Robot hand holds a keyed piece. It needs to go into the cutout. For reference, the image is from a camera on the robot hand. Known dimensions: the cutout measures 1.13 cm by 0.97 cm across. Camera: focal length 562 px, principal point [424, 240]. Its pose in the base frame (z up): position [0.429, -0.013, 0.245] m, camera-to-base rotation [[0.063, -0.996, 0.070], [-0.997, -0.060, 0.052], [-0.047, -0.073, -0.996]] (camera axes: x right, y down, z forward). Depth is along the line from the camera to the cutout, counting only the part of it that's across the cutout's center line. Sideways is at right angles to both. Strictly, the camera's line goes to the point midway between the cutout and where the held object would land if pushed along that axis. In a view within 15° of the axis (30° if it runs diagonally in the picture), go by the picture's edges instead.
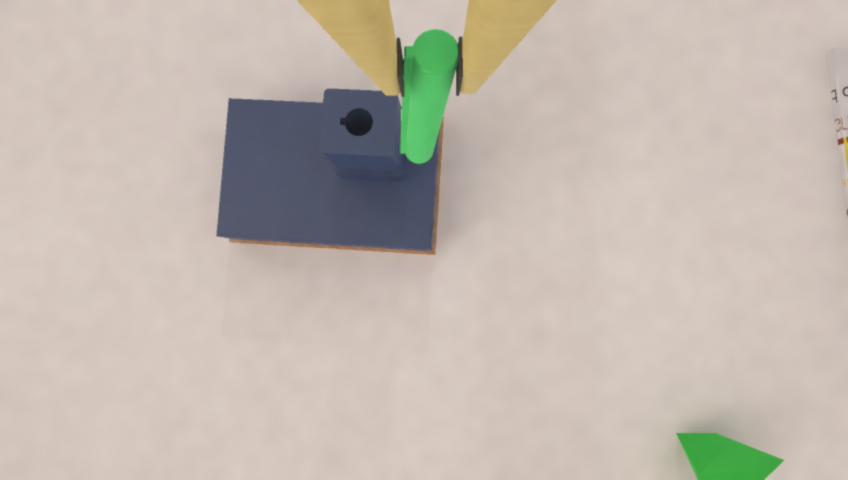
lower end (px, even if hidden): [419, 149]
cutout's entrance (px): [358, 122]
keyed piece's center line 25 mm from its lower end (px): [422, 128]
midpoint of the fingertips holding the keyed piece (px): [430, 79]
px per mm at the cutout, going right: 2.9
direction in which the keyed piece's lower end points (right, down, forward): [-0.05, 0.09, 0.99]
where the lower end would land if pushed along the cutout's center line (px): [419, 150]
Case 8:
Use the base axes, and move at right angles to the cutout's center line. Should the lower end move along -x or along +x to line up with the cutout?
+x
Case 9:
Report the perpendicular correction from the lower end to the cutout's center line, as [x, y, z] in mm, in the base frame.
[8.6, 21.1, 0.0]
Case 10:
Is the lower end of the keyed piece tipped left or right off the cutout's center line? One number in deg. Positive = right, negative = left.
-6
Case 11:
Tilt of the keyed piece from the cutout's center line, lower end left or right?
left
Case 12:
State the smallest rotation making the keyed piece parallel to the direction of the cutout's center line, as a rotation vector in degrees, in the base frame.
[-6, -1, 0]
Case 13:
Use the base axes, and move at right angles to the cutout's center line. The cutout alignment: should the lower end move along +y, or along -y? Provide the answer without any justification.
+y
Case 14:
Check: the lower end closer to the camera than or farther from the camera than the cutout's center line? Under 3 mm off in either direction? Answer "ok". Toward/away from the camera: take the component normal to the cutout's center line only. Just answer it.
closer
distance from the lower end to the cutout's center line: 22.8 mm
